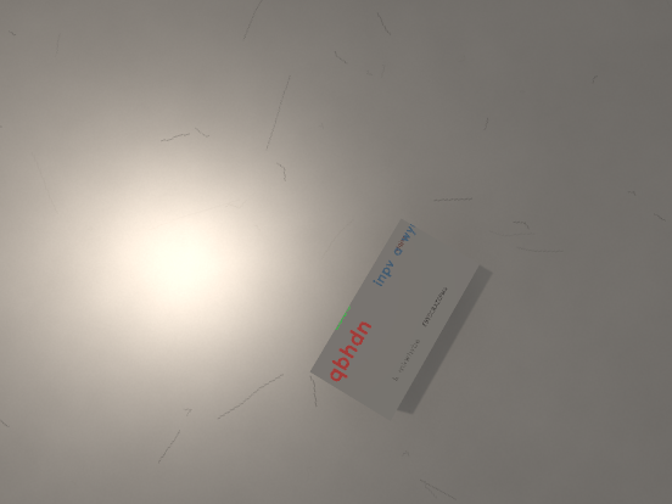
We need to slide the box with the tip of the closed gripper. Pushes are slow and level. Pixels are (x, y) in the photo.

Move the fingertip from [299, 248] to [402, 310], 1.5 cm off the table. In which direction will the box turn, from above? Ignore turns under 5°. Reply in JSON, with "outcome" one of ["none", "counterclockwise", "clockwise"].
{"outcome": "clockwise"}
